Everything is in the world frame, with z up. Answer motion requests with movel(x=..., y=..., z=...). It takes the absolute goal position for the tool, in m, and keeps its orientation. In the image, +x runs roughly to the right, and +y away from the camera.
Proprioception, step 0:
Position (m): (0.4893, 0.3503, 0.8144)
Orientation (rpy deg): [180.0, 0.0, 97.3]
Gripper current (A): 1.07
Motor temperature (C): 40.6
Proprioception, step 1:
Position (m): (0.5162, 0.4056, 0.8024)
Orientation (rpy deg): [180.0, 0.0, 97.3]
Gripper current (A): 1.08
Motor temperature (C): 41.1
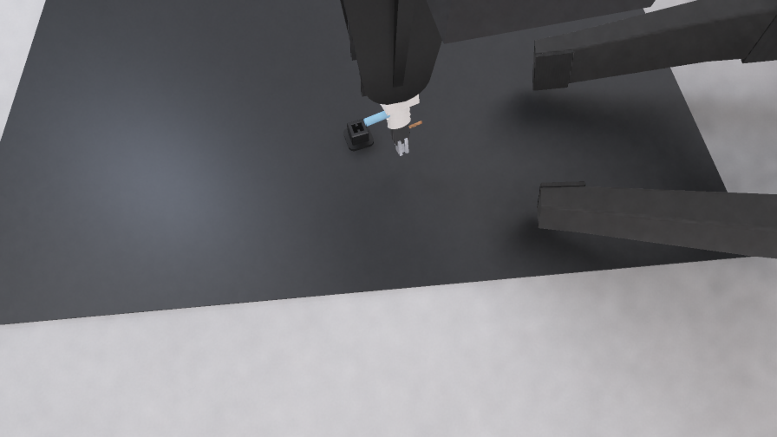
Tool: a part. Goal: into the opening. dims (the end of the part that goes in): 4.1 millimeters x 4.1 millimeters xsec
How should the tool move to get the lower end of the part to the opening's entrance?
movel(x=0.4987, y=0.4225, z=0.7978)

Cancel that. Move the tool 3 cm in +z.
movel(x=0.5162, y=0.4056, z=0.8324)

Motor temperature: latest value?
41.1 C

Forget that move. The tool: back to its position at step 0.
movel(x=0.4893, y=0.3503, z=0.8144)
